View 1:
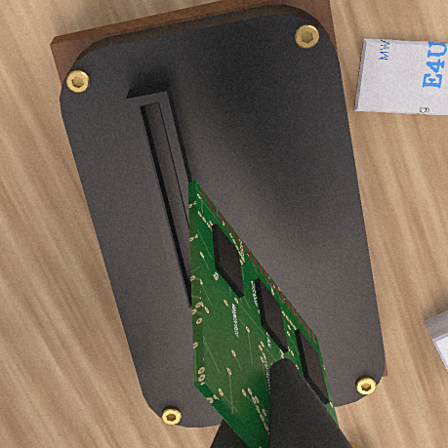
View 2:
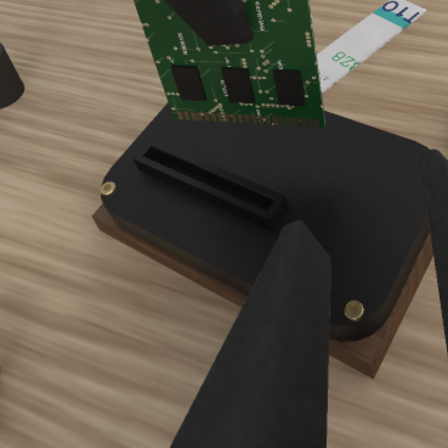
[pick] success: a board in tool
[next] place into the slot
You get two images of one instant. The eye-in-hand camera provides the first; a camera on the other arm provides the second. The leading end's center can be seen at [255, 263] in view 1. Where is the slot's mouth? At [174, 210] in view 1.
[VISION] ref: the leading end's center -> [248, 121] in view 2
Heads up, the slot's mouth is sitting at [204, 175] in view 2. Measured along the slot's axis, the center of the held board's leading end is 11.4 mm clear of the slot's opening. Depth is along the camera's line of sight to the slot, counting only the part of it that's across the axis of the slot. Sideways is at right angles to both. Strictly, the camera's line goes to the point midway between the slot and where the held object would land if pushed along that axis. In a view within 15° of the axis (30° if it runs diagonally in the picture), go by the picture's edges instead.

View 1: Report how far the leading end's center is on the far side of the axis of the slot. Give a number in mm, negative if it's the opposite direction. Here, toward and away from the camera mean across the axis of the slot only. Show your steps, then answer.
View 1: leading end at [255, 263], slot at [174, 210]
View 2: leading end at [248, 121], slot at [204, 175]
Let g be the gap along the axis, d the offset away from view 1's camera, and s the offset to the right in view 1
s ≈ 16.4 mm
In view 1 it looks 8.3 mm out along the axis: 0.46 g + 0.88 d - 0.1 s = 8.3
In view 2 it looks 7.7 mm out along the axis: 0.65 g - 0.72 d + 0.25 s = 7.7
Solving: g = 11.4 mm, d = 5.3 mm
Answer: 5.3

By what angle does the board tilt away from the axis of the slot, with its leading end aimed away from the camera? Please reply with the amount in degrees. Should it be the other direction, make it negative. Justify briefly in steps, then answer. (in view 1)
Leading end at [255, 263]
20 mm back along its center line: [266, 330]
If it were straight, that would be at [259, 324]
The difference has a component of 5.9 px away from the camera
At about 4.93 px/mm, that's 5.9 / 4.93 = 1.2 mm
Its rear end leans asin(1.2 / 20) = 3° that way, so its leading end points toward the camera
Answer: -3

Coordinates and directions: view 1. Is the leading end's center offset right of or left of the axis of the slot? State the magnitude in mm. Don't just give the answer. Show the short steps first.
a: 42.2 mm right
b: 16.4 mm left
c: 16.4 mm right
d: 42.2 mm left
Leading end at [255, 263], slot at [174, 210]
Gap along the axis ≈ 11.4 mm
Pushed straight in, it lands at [253, 235]
Its miss has a component of 79.5 px right
Scale that way ≈ 4.84 px/mm
Offset = 79.5 / 4.84 = 16.4 mm
Answer: c

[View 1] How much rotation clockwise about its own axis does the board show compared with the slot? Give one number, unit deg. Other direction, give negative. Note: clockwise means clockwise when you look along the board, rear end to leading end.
-22
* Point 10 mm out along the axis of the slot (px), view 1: [171, 233]
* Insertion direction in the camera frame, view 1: [0.02, -0.36, 0.93]
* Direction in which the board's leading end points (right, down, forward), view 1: [-0.04, -0.42, 0.91]
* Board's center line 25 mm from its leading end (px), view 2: [233, 59]
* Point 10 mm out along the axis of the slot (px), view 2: [194, 154]
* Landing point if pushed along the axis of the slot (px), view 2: [257, 146]

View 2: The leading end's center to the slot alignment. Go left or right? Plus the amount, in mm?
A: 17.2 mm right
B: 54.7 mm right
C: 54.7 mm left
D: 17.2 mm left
D

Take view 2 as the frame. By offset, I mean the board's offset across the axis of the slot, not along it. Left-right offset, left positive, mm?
-17.2 mm
